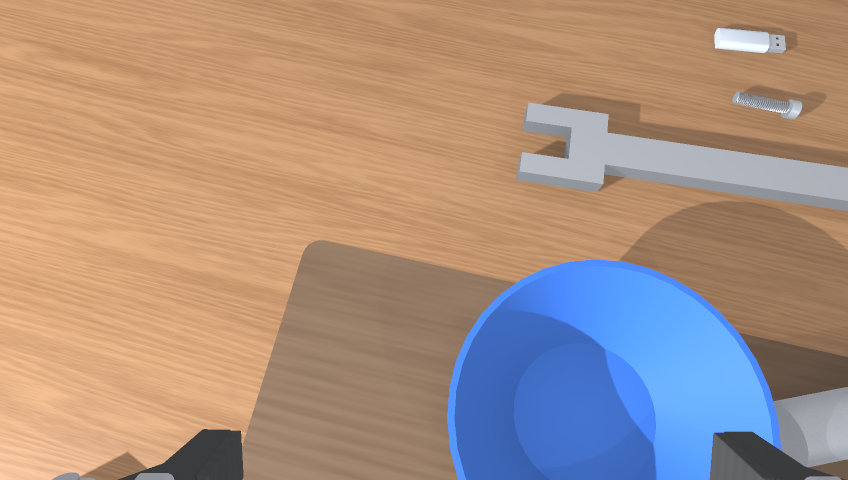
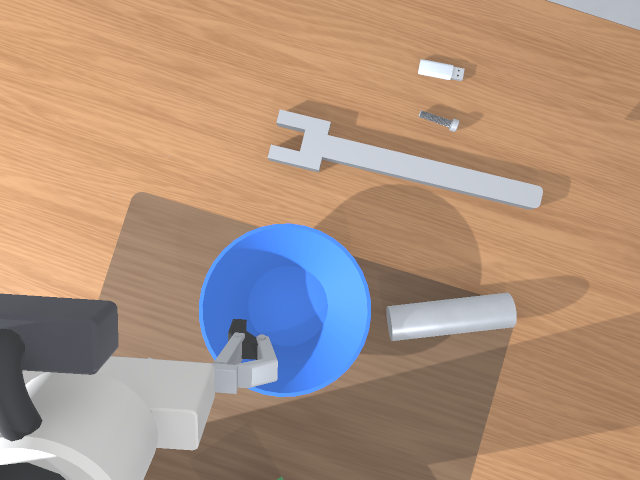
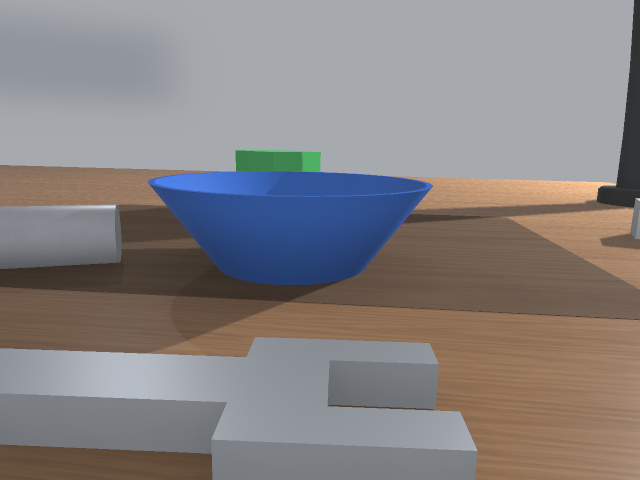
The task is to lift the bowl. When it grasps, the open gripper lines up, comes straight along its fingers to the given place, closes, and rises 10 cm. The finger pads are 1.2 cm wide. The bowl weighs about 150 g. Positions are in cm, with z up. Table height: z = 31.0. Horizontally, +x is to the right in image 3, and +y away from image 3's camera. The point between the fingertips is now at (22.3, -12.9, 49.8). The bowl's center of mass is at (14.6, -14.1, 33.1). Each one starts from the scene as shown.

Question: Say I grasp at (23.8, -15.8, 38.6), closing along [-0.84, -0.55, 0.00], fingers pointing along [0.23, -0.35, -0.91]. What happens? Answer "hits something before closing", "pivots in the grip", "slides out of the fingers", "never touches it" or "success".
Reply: never touches it

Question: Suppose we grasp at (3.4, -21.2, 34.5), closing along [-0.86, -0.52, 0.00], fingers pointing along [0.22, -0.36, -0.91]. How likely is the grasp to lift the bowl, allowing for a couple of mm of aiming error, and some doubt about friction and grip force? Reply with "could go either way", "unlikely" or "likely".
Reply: unlikely
